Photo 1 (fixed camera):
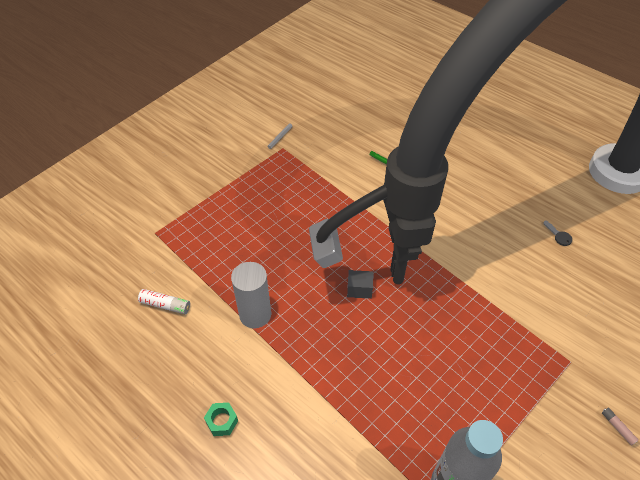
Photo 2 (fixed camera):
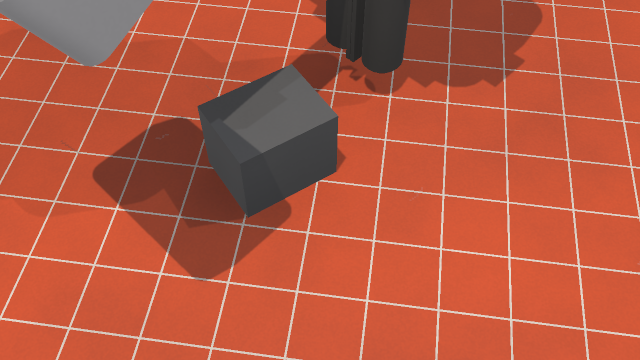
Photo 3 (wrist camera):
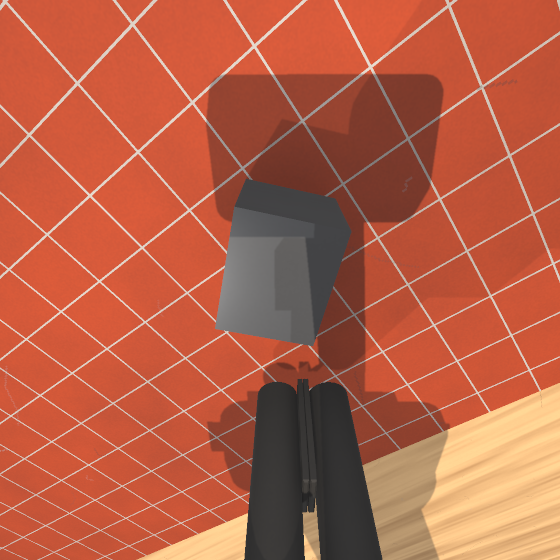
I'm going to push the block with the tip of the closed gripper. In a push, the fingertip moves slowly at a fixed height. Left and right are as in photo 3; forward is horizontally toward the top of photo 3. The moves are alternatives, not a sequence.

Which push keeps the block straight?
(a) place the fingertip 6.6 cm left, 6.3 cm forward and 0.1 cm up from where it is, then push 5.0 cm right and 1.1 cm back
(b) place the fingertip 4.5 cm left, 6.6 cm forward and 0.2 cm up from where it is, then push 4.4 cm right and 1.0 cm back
(a)

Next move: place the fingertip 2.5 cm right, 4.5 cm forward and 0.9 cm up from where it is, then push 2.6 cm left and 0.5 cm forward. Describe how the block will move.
It slides along with almost no turn.

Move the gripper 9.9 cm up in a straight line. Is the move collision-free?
Yes

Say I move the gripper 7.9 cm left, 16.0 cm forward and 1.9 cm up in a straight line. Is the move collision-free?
No

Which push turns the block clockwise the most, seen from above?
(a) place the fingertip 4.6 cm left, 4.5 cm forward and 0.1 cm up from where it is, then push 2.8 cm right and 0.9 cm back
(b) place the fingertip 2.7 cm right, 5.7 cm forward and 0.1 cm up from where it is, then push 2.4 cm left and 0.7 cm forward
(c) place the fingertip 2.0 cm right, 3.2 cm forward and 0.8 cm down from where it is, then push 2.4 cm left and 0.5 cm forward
(c)

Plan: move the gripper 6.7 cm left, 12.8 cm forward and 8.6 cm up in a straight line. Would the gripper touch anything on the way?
No

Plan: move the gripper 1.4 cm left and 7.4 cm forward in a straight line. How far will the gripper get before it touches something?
About 2.7 cm
